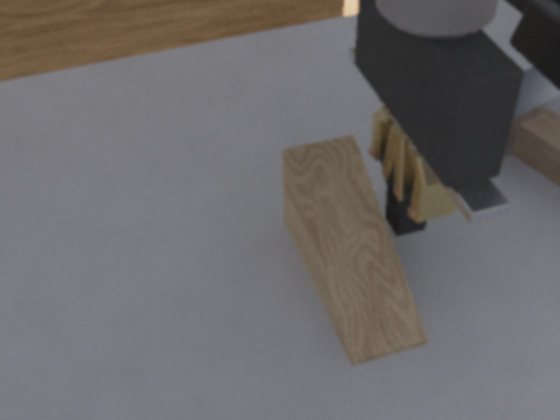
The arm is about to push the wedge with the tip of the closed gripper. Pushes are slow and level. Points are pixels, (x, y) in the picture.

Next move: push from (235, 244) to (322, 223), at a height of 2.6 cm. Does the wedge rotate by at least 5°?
No.
